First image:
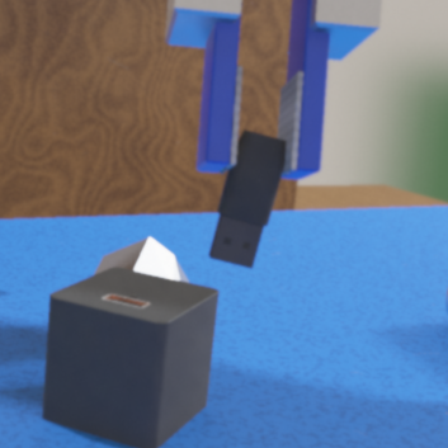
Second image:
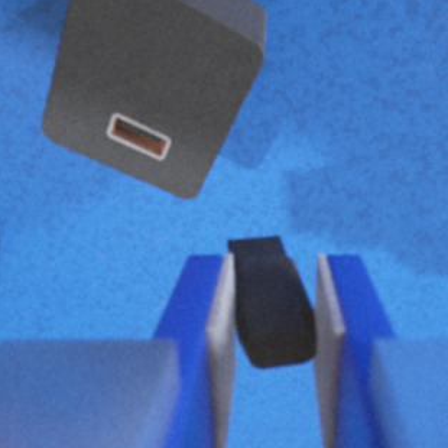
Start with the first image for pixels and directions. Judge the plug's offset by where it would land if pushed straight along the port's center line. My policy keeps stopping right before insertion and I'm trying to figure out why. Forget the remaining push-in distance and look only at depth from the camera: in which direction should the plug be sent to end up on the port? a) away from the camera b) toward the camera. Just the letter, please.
a
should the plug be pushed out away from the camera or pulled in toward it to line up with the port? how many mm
pushed out away from the camera, 15.1 mm
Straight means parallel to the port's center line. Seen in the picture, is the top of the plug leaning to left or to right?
right
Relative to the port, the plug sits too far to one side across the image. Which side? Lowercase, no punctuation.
right
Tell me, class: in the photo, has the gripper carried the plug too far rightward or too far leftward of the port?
It has carried it too far rightward.
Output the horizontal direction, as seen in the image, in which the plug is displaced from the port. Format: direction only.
right
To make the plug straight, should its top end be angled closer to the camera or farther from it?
It should be angled closer to the camera.
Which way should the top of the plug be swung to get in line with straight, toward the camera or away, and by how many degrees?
Toward the camera, 7.1°
